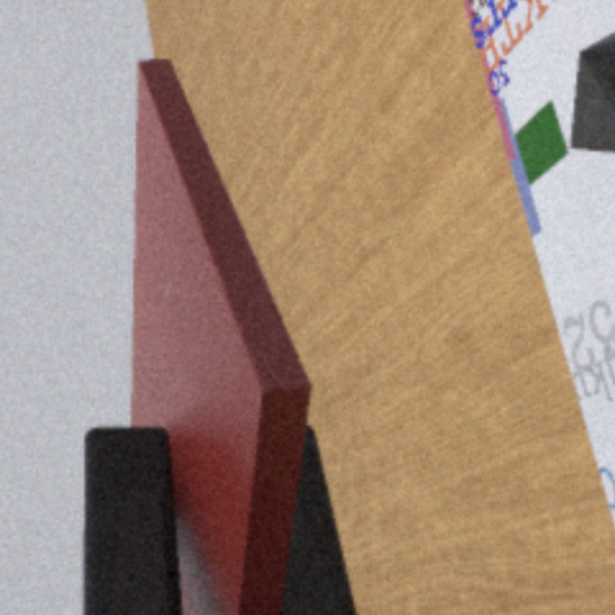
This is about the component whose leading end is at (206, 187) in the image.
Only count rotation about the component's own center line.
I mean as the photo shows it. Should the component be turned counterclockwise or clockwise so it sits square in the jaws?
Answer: clockwise

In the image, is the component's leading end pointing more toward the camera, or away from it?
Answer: toward

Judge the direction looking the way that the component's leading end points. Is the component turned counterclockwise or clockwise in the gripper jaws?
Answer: clockwise
